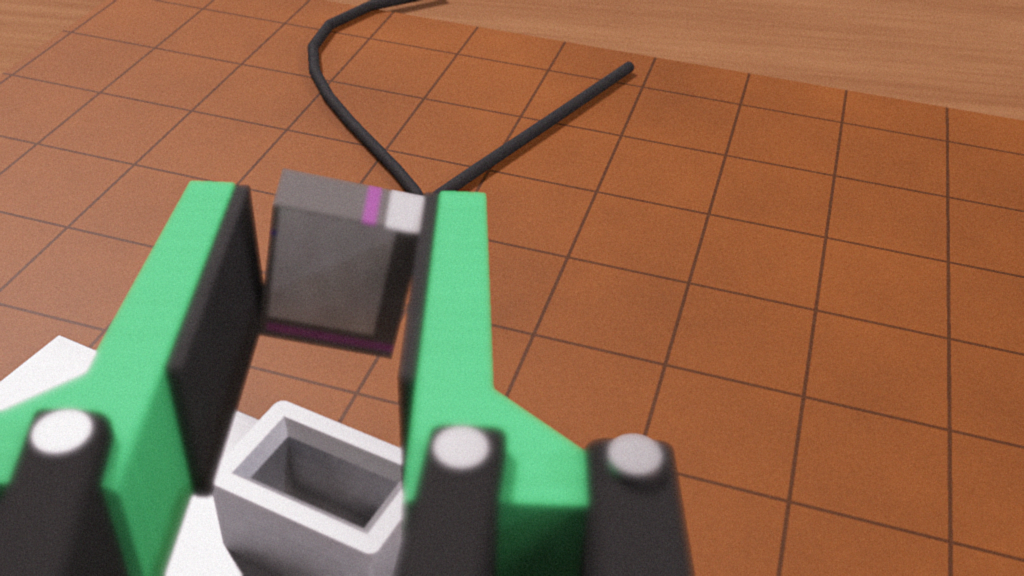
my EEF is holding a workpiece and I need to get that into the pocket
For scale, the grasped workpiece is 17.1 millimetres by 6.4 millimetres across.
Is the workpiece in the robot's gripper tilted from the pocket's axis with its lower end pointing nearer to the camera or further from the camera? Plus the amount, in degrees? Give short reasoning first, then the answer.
If it were straight, the workpiece would be seen about 49° from end-on
It's seen about 40° from end-on
Its top leans 49 - 40 = 9° nearer to the camera, so its lower end points further from the camera
Answer: further, 9 deg
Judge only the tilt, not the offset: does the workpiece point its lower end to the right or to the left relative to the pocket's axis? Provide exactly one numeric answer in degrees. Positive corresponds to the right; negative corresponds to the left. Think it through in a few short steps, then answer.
Lower end at [329, 329]
20 mm back along its center line: [348, 222]
If it were straight, that would be at [317, 203]
The difference has a component of 28.6 px to the right
At about 8.55 px/mm, that's 28.6 / 8.55 = 3.3 mm
Its top leans asin(3.3 / 20) = 9° that way, so its lower end points to the left
Answer: -9
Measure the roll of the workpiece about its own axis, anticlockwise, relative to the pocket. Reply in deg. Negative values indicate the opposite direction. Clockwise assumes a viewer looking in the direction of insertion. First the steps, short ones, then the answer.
Across its lower end, its midline runs from [263, 317] to [394, 341]
Matched to the pocket, that would run from [275, 297] to [384, 361]
So it's rolled about 25° anticlockwise
Answer: 25
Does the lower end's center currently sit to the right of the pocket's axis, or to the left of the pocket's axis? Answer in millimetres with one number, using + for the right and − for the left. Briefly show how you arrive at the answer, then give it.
Lower end at [329, 329], pocket at [323, 472]
Gap along the axis ≈ 32.9 mm
Pushed straight in, it lands at [345, 493]
Its miss has a component of 19.2 px to the right
Scale that way ≈ 6.72 px/mm
Offset = 19.2 / 6.72 = 2.9 mm
Answer: 2.9
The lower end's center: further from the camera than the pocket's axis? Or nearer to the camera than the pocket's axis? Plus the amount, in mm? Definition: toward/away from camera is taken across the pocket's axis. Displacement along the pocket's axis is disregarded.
nearer, 4.7 mm
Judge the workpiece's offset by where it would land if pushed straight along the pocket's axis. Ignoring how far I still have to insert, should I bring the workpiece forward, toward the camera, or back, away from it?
I should bring it back.
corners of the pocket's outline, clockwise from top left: [286, 427], [398, 474], [363, 520], [248, 469]
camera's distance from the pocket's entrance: 17.2 cm
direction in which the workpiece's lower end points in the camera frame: [-0.23, 0.66, 0.72]
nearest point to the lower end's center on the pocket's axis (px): [305, 308]
